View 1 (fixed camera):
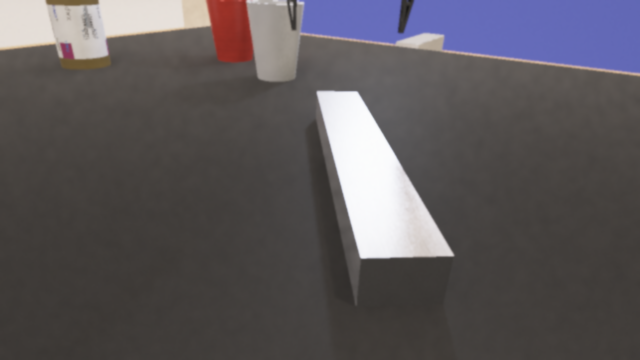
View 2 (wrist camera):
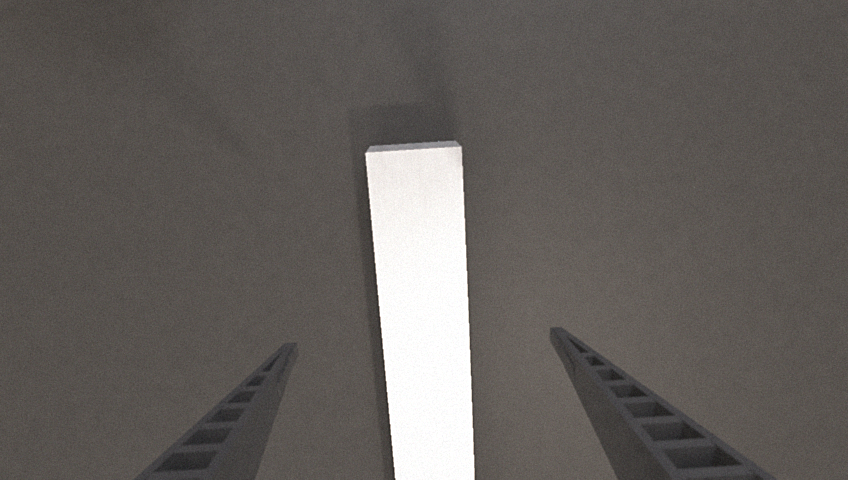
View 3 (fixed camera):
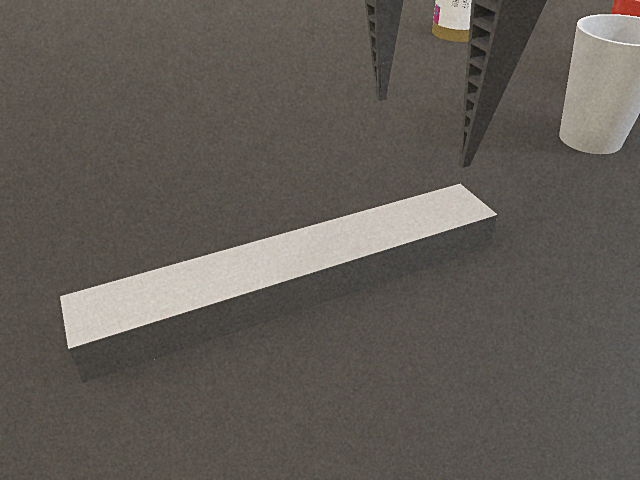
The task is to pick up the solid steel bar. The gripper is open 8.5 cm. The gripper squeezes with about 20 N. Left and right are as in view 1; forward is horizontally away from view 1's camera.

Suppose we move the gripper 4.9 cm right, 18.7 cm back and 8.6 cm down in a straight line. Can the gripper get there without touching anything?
No.
